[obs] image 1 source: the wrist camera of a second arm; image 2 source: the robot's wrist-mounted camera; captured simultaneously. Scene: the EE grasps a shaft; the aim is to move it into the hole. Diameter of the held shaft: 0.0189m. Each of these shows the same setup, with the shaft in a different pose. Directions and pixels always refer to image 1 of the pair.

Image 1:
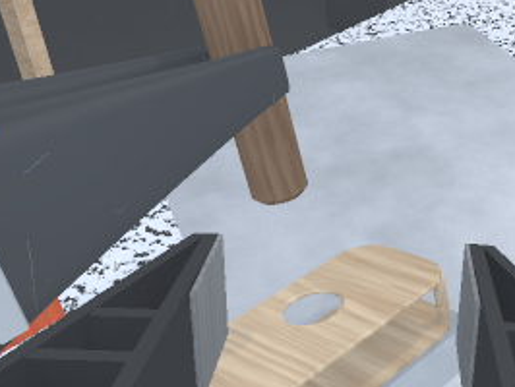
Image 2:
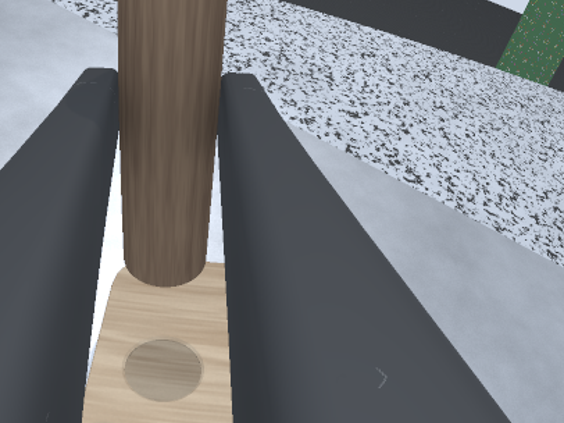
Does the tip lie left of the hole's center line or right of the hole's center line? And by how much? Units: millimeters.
0 mm

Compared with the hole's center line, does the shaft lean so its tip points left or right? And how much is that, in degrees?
0°

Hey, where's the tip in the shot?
(281, 194)

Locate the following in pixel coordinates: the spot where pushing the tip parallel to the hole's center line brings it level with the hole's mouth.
(312, 306)

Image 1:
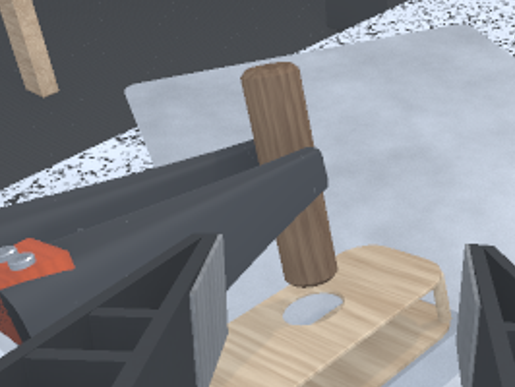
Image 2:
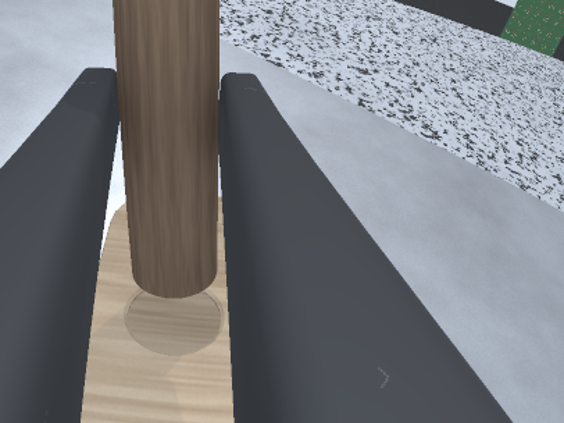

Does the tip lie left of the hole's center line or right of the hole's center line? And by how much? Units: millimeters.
right, 3 mm

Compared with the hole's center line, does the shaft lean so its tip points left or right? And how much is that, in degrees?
left, 3°

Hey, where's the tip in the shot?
(312, 278)

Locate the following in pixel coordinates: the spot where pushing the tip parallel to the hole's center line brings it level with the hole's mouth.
(318, 301)
